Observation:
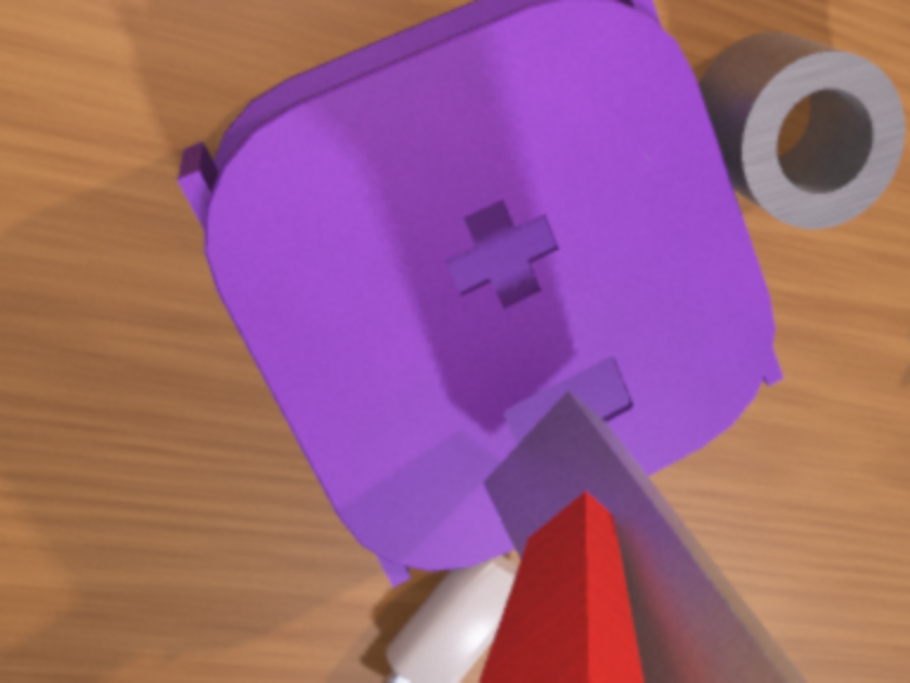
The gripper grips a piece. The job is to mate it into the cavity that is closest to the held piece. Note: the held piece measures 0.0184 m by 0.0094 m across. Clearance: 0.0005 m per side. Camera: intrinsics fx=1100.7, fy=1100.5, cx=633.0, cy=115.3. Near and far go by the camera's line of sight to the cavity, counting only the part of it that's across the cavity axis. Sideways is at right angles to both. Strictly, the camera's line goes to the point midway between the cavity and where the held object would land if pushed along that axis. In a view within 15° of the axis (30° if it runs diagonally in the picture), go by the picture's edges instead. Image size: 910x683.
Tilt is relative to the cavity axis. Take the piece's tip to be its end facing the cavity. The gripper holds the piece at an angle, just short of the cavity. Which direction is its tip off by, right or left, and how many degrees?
Left, 3 degrees
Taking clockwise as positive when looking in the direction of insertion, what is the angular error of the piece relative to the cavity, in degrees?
-22°
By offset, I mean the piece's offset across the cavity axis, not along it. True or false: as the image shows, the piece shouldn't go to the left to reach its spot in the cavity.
True
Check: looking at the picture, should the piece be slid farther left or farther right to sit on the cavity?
Farther right
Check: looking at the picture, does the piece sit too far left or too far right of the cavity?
Too far left
